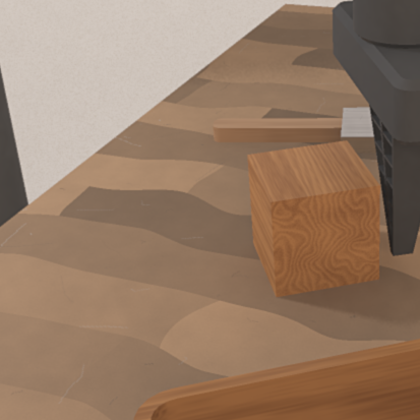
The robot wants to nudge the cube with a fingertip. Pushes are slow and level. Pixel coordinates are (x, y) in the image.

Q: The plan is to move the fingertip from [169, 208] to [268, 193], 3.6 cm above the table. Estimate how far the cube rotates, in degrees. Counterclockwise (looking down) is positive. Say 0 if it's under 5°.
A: -15
